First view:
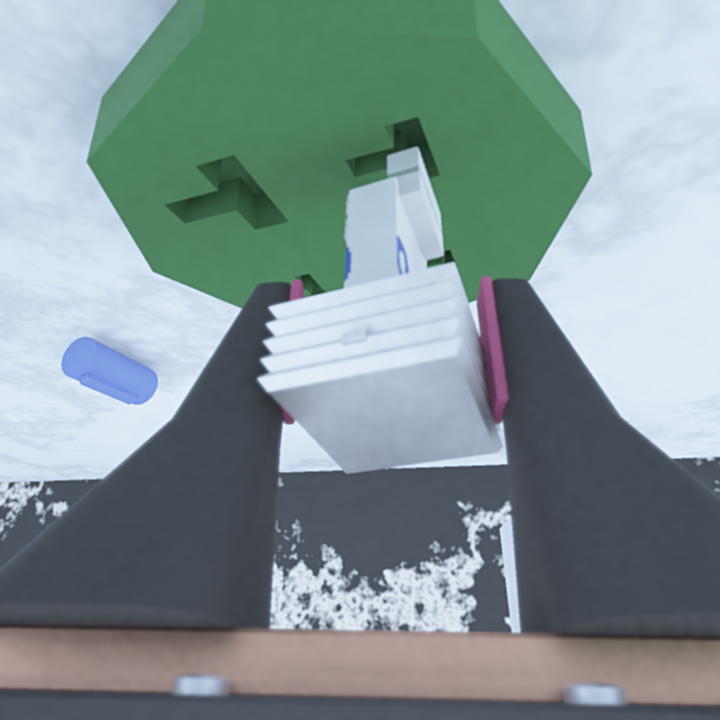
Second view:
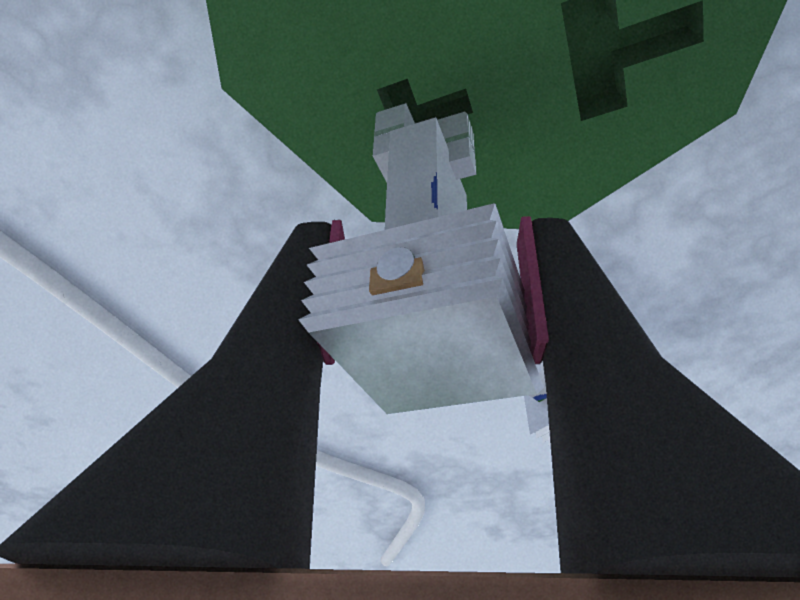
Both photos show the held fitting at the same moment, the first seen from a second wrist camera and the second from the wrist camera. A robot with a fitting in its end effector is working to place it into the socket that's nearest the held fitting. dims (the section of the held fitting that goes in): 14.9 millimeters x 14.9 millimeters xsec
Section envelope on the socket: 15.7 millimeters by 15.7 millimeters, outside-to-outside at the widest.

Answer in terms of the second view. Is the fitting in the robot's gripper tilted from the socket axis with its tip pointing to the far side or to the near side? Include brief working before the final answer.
Tip at [429, 131]
30 mm back along its center line: [431, 260]
If it were straight, that would be at [430, 226]
The difference has a component of 36.9 px to the far side
At about 5.52 px/mm, that's 36.9 / 5.52 = 6.7 mm
Its tail end leans asin(6.7 / 30) = 13° that way, so its tip points to the near side
Answer: Near side
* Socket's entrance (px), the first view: [389, 158]
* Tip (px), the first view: [389, 191]
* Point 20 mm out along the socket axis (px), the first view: [390, 250]
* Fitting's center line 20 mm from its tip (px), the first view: [390, 271]
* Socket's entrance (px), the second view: [429, 114]
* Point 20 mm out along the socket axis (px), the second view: [430, 165]
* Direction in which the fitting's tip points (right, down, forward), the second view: [0.02, -0.82, 0.58]
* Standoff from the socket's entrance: 7.4 mm
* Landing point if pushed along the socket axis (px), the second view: [429, 114]
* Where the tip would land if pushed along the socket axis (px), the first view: [389, 158]
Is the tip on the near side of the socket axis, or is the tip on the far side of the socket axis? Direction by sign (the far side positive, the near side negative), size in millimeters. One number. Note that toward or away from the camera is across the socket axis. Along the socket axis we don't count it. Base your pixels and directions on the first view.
0.0
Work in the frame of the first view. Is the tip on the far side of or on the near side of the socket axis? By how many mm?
0.0 mm
